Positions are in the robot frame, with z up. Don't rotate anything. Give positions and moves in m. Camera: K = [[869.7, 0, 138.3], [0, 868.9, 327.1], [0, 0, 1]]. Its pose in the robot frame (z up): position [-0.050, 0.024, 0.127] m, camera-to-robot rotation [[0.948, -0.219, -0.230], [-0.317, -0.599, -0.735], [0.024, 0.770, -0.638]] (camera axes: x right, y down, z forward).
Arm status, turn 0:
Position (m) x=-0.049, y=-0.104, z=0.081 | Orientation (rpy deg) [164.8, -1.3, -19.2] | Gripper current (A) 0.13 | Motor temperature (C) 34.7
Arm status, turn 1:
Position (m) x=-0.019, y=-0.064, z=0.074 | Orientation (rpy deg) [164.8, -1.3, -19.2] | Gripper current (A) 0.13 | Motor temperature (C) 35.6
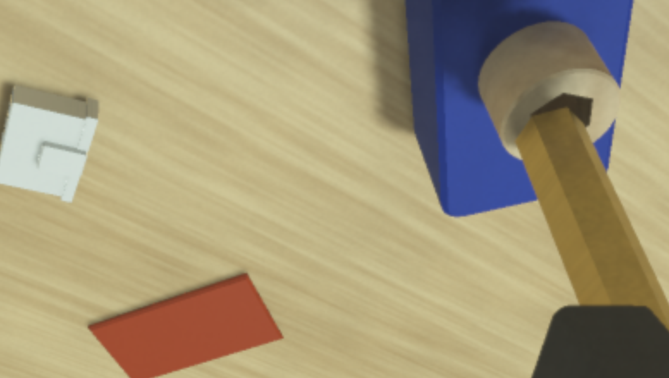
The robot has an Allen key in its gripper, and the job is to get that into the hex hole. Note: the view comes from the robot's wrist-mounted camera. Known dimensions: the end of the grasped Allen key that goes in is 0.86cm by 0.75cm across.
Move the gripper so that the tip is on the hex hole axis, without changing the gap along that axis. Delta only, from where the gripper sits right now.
x=0.002, y=0.001, z=0.000
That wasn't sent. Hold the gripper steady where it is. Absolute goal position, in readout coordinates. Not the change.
x=-0.019, y=-0.064, z=0.074
